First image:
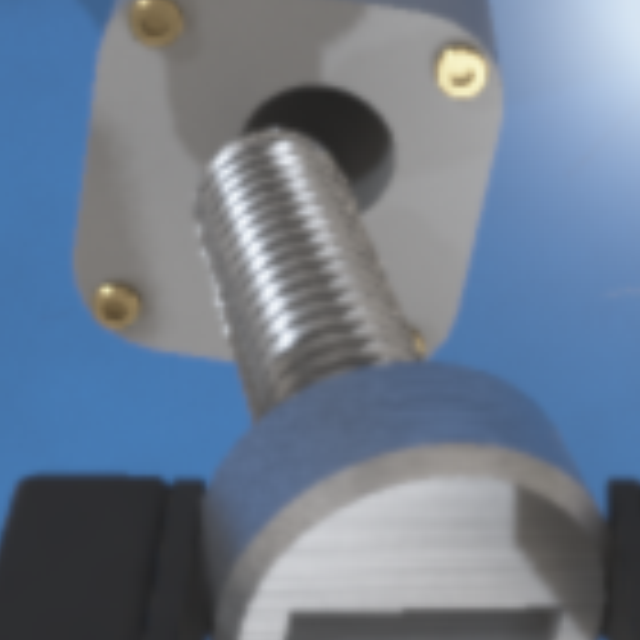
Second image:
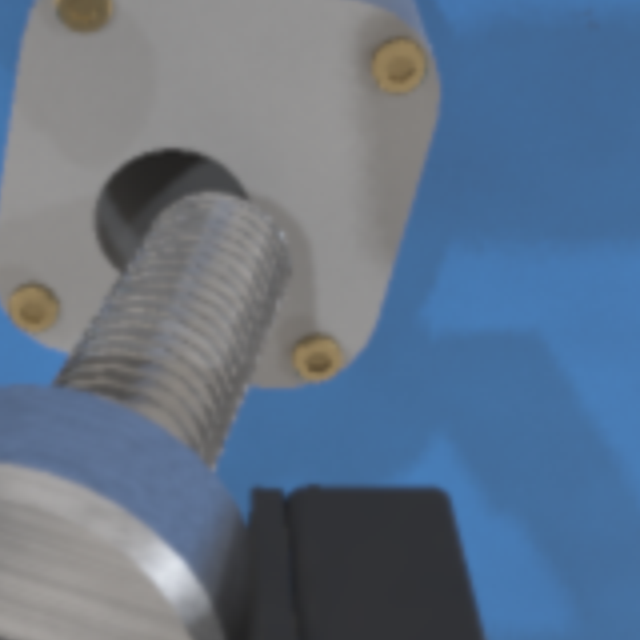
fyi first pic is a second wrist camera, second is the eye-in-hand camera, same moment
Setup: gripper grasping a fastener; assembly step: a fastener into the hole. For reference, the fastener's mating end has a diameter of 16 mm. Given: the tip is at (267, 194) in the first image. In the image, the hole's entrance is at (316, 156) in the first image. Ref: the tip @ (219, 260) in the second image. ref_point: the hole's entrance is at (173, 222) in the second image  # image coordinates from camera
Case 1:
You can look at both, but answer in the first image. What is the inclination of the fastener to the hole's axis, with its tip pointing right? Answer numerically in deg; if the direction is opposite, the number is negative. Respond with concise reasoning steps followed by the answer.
Tip at (267, 194)
50 mm back along its center line: (377, 497)
If it were straight, that would be at (231, 496)
The difference has a component of 146.0 px right
At about 12.68 px/mm, that's 146.0 / 12.68 = 11.5 mm
Its tail end leans asin(11.5 / 50) = 13° that way, so its tip points left
Final answer: -13

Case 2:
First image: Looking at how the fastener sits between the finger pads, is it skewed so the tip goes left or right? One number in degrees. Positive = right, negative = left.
-14

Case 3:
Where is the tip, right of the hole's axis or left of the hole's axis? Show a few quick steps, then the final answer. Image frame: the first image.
Tip at (267, 194), hole at (316, 156)
Gap along the axis ≈ 8.6 mm
Pushed straight in, it lands at (271, 156)
Its miss has a component of 44.7 px left
Scale that way ≈ 9.26 px/mm
Offset = 44.7 / 9.26 = 4.8 mm
Final answer: left
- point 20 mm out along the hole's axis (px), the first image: (310, 249)
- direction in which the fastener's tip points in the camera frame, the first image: [-0.22, -0.43, 0.87]
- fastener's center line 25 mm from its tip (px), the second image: (157, 377)
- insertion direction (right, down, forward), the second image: [0.00, -0.53, 0.85]
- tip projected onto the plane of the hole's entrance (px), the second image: (218, 223)

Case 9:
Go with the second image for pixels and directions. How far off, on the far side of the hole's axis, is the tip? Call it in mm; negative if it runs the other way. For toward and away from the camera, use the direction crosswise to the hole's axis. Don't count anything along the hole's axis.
0.0
